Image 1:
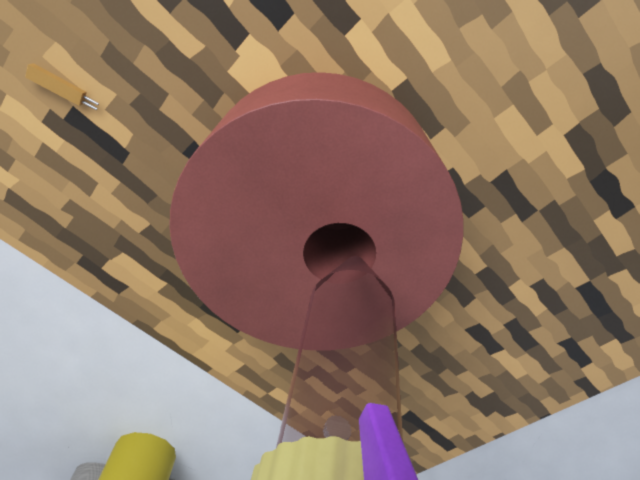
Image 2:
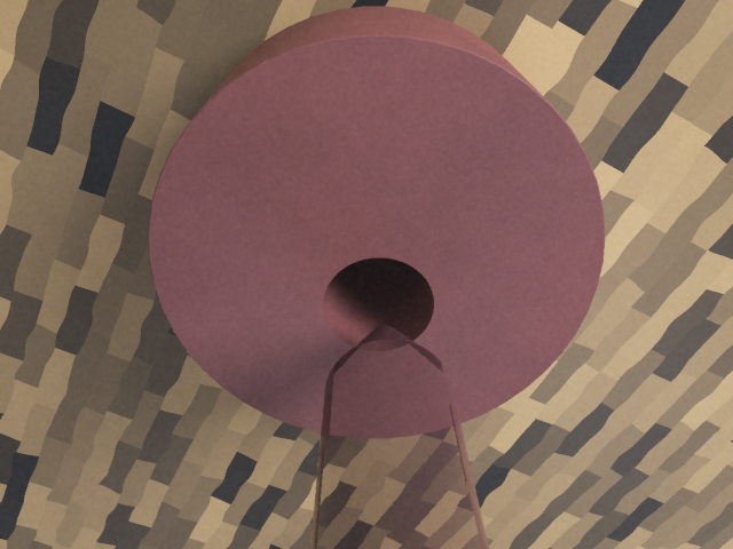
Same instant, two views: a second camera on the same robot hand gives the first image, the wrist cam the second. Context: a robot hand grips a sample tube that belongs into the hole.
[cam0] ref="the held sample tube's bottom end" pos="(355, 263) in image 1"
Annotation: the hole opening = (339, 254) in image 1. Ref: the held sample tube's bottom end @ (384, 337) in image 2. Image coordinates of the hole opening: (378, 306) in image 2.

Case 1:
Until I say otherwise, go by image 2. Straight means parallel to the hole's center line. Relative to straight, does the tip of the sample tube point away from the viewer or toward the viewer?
away
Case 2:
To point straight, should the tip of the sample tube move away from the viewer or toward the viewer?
toward
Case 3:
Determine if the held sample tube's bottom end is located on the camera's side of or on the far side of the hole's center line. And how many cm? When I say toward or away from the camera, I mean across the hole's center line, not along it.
Far side, 0.6 cm
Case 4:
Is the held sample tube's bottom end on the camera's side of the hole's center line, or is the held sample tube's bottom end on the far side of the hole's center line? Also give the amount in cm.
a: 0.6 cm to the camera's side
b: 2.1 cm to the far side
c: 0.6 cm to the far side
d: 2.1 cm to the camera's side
c
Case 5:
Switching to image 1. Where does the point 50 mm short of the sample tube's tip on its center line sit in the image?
(347, 359)
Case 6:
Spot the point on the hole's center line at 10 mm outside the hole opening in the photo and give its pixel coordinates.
(339, 269)
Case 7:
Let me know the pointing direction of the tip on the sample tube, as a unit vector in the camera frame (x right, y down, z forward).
[0.12, -0.49, 0.86]
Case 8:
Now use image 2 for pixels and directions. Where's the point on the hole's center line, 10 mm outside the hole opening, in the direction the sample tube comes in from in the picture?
(379, 328)
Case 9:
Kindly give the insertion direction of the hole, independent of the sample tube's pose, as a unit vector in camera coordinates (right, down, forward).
[-0.01, -0.50, 0.87]
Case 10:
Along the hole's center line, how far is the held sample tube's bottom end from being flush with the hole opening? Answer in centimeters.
0.6 cm
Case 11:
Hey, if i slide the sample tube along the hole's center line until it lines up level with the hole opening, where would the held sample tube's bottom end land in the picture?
(383, 325)
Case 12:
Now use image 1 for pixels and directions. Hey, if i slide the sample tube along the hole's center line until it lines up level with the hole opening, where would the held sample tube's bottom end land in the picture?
(354, 255)
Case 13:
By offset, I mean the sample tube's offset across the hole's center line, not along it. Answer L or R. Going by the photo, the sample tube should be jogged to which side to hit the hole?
L
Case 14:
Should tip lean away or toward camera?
toward
